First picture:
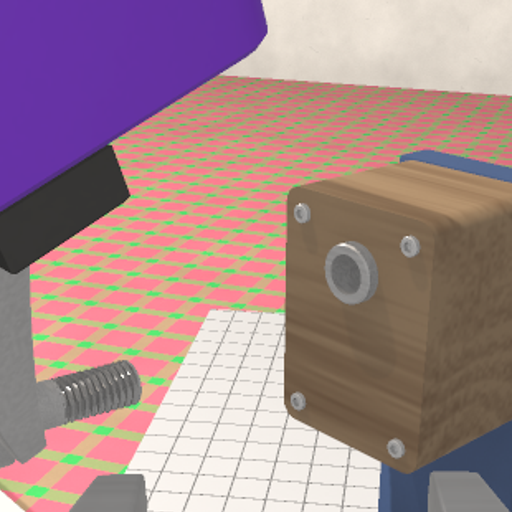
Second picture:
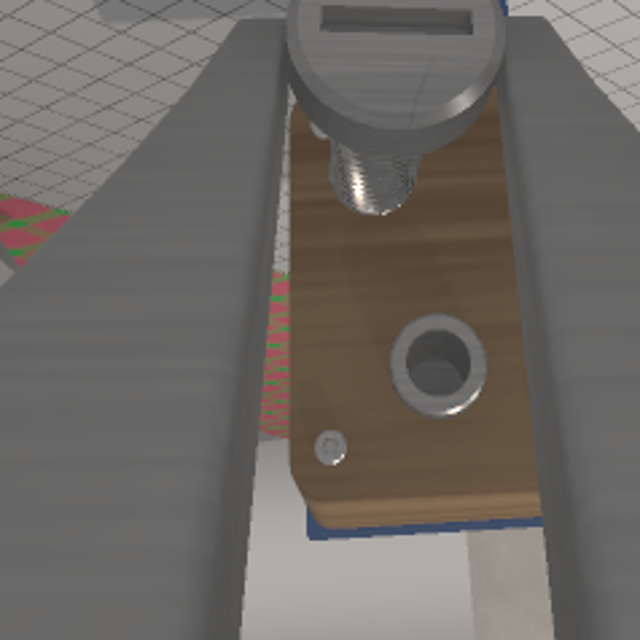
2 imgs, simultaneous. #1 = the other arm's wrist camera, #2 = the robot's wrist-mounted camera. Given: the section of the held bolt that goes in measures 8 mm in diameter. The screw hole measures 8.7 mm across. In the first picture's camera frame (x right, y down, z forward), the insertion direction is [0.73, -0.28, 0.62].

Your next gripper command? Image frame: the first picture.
Swing the held bolt's rear end 3° toward the bottom of the picture and 3° nearer to the camera, pivoting on its leading end. Move the held bolt 6.3 mm toward the top of the picture and 5.3 mm further from the camera. Then guide it straight in.
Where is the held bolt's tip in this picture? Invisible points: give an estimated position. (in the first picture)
(130, 381)
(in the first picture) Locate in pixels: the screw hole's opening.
(345, 274)
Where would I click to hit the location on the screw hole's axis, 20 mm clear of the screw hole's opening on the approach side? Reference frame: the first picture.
(275, 297)
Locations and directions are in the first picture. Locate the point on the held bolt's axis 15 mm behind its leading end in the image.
(49, 404)
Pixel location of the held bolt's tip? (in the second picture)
(372, 174)
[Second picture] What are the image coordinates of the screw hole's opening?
(438, 362)
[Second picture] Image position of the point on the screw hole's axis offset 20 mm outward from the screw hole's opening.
(443, 322)
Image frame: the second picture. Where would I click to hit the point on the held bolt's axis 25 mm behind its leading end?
(392, 51)
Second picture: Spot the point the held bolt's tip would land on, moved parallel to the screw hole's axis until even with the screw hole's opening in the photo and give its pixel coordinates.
(380, 342)
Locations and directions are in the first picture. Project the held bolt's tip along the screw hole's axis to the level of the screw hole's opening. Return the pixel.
(372, 298)
